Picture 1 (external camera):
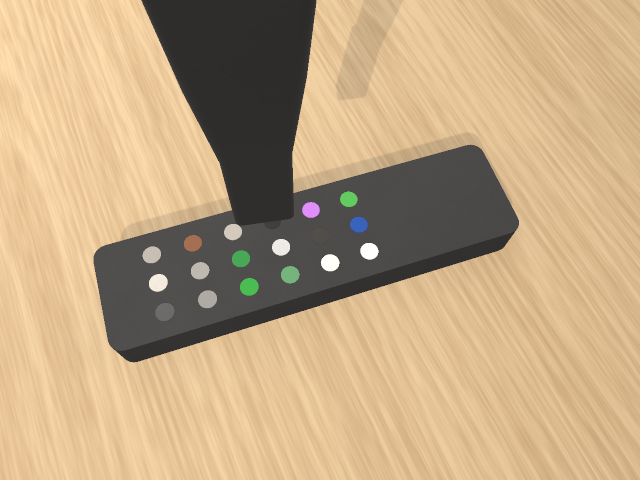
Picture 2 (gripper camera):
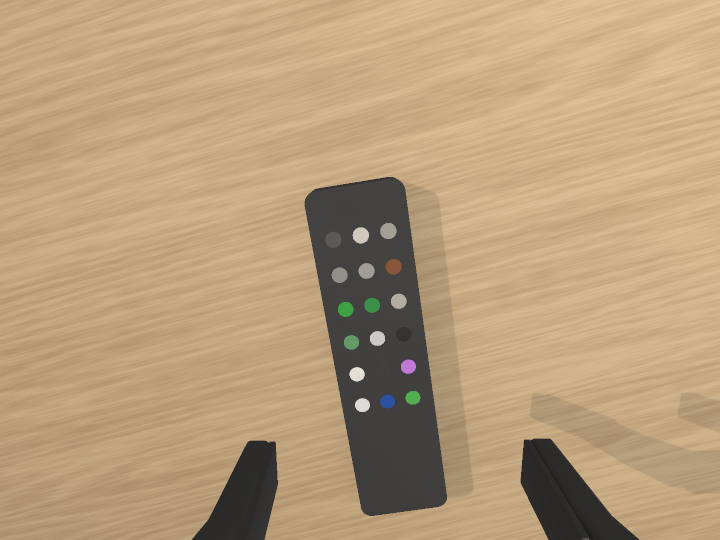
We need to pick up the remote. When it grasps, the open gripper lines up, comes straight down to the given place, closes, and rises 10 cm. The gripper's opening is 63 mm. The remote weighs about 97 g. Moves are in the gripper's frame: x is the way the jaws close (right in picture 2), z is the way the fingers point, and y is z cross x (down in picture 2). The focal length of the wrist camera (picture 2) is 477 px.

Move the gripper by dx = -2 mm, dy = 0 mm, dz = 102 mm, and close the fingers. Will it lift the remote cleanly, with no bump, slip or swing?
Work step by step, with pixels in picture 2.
Open fingertips: [307, 324] and [443, 323]
Their height above the table: 12 mm
Way in: clear.
The fingers overlap it by 6 mm from their tips.
Width at the pads: 45 mm
Once gripped, the pads press on it about 10° from head-on.
Weight: about 97 g
Center of mass: [380, 354], 16 mm horizontally from the middle of where it's gripped
The pads can hold that.
Answer: Yes.
